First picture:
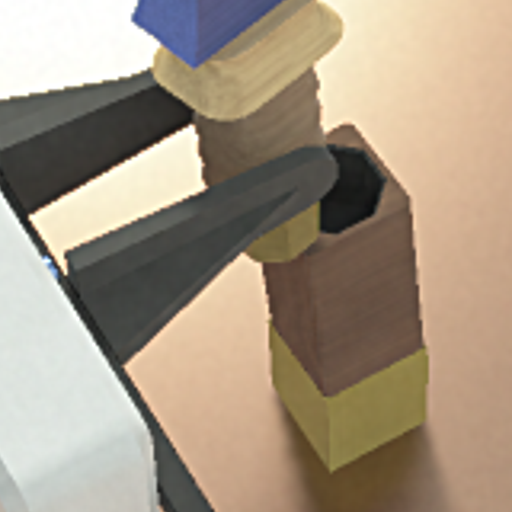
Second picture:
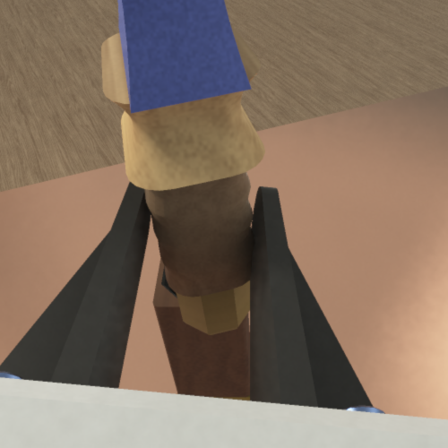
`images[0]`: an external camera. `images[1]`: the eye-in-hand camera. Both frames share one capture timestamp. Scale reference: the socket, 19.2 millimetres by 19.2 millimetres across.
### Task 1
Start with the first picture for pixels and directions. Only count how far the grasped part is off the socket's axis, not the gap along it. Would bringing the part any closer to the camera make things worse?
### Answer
Yes
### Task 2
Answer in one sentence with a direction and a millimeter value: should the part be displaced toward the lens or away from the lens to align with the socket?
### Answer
It should be displaced 10.4 mm away from the lens.
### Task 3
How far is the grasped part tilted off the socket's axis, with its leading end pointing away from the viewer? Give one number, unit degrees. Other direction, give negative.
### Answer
-2
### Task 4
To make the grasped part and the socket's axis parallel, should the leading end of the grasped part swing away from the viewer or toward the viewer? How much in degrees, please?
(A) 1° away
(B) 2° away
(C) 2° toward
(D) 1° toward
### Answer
B
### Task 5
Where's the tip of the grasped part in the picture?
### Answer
(273, 229)
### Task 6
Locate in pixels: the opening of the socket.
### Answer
(328, 188)
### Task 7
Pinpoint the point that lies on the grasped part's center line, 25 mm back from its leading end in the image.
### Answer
(260, 137)
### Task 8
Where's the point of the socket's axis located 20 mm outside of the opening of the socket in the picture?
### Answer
(319, 118)
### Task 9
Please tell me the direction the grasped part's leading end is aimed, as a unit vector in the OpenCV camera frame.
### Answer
[0.05, 0.51, 0.86]
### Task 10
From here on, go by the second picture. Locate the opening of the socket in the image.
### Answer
(200, 271)
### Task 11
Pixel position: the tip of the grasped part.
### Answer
(216, 306)
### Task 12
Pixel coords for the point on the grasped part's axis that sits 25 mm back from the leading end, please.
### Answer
(203, 229)
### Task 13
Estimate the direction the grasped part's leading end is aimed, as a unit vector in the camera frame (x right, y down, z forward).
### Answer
[0.12, 0.77, 0.63]
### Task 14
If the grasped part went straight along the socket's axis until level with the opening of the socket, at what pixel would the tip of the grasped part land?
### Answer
(217, 315)
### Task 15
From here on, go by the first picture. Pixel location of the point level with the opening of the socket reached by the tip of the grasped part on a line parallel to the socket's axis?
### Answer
(275, 241)
